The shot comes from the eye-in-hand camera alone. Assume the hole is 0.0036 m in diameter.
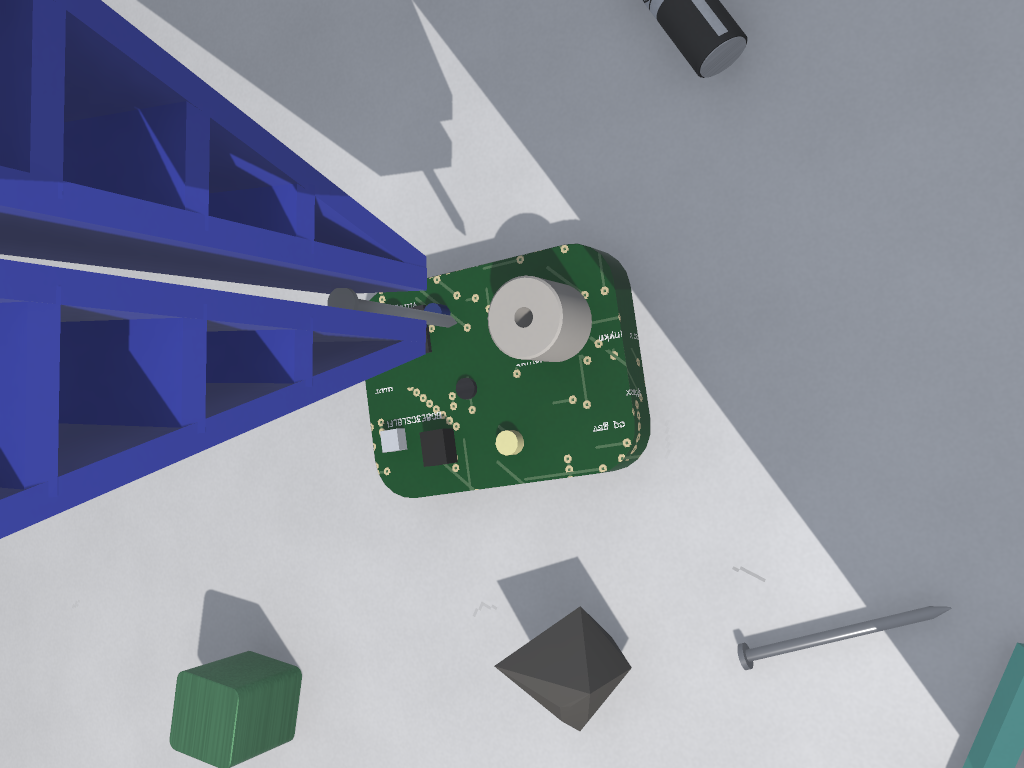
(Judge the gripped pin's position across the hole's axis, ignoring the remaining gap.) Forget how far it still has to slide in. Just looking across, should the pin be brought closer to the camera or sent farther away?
closer
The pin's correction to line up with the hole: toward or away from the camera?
Toward
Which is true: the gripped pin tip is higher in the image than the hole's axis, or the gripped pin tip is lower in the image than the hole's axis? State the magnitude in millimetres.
2.7 mm lower
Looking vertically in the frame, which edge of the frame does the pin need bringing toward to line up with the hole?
The top edge
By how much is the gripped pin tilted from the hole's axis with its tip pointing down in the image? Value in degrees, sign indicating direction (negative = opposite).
0.8
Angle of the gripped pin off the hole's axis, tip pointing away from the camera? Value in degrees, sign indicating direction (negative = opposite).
3.1
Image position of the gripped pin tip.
(456, 322)
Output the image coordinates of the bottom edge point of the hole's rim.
(522, 327)
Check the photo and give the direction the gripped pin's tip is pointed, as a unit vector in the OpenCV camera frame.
[0.40, 0.03, 0.92]
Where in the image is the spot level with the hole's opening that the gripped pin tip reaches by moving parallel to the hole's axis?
(475, 325)
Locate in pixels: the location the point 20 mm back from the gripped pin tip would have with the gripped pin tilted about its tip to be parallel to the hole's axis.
(391, 313)
